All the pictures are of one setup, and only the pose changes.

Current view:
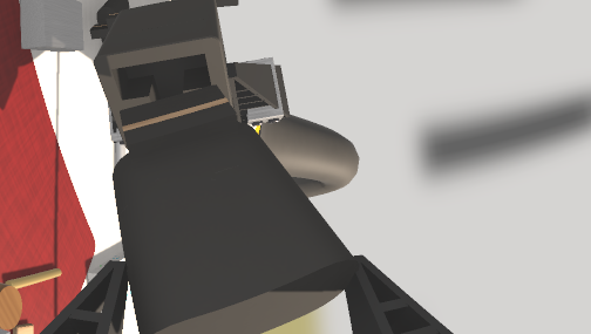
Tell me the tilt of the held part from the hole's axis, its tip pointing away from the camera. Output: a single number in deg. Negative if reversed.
5
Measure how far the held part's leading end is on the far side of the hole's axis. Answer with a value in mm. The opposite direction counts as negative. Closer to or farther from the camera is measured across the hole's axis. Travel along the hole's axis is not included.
0.4
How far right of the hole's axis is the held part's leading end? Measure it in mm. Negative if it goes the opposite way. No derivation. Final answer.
3.4

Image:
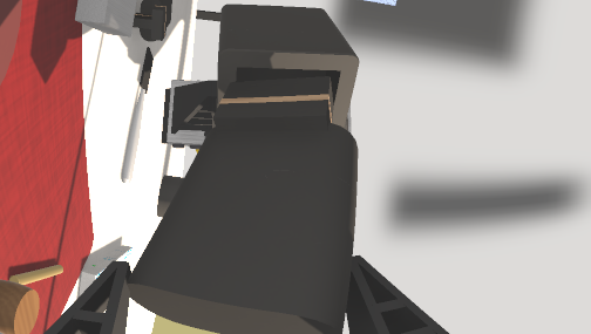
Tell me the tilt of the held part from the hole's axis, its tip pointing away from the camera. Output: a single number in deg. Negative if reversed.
-2
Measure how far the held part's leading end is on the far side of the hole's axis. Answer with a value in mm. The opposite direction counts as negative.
-1.8
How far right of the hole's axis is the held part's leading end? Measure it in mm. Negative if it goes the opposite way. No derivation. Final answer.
0.8
